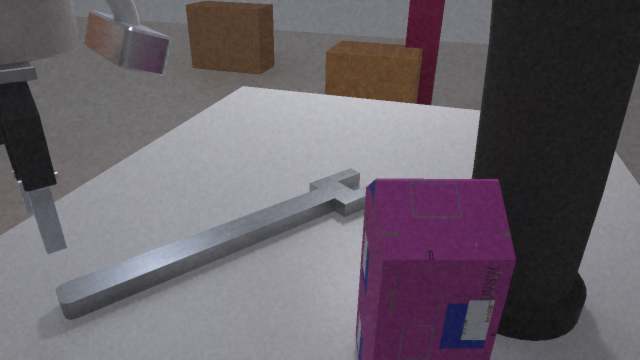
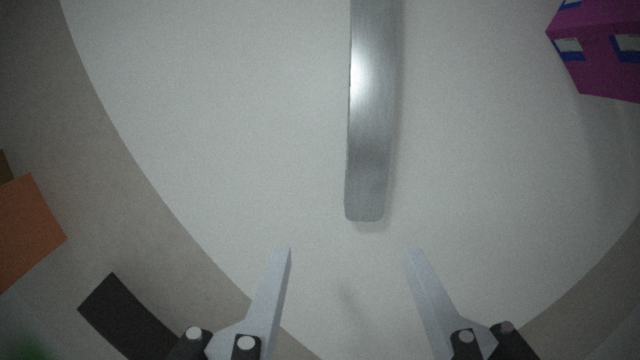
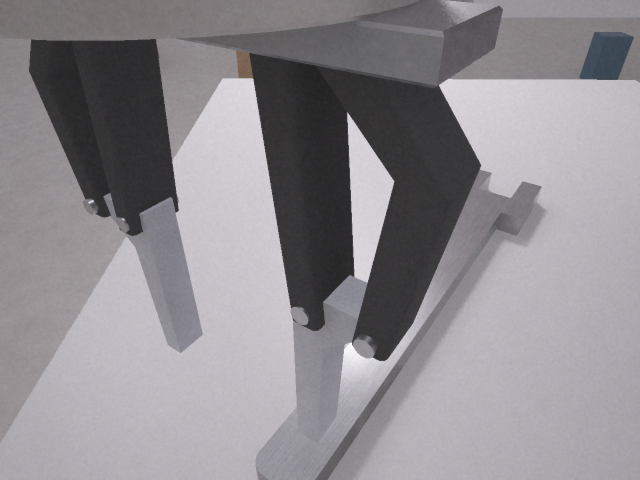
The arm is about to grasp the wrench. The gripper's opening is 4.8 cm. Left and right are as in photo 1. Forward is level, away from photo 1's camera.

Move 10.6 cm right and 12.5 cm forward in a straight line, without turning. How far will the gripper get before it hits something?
All the way
